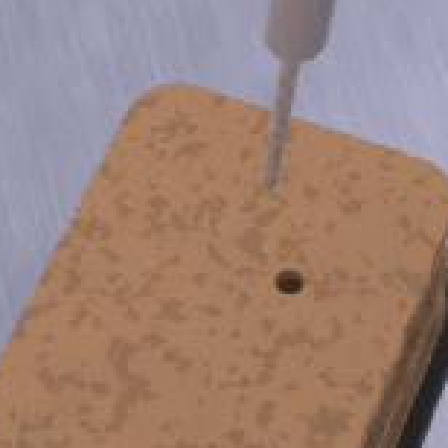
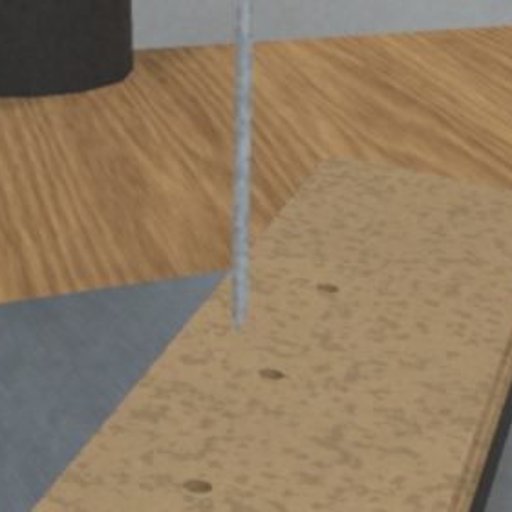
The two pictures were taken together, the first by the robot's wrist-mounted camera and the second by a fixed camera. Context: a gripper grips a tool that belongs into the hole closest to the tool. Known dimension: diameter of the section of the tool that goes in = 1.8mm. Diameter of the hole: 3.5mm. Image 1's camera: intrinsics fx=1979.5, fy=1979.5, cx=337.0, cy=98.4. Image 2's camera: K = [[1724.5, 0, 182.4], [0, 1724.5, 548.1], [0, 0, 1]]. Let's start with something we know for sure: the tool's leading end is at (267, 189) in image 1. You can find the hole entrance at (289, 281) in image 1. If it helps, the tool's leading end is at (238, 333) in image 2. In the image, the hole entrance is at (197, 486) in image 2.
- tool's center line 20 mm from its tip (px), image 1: (280, 120)
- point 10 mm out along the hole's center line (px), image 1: (288, 241)
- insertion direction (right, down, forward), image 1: [0.00, 0.55, 0.84]
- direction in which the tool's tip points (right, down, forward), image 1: [-0.10, 0.40, 0.91]
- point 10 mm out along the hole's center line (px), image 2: (208, 409)
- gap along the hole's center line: 2.01 cm
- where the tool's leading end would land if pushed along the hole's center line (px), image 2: (216, 491)
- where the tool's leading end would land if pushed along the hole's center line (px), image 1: (272, 274)
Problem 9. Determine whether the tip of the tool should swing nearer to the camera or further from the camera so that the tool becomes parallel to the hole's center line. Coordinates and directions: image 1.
nearer
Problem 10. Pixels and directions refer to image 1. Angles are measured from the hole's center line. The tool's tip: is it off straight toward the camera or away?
Away, by 9.8°.
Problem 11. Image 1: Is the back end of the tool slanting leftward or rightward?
It slants rightward.
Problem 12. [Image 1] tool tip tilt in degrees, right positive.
-4.9
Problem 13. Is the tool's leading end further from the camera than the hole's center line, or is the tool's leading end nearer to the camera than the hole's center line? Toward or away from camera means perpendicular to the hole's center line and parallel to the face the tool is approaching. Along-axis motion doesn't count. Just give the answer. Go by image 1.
further
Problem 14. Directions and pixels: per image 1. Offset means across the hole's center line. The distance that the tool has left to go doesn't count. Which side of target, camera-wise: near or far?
Far.
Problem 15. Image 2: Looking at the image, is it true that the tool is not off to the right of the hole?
No
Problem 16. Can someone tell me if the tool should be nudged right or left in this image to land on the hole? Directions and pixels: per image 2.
It should be nudged left.
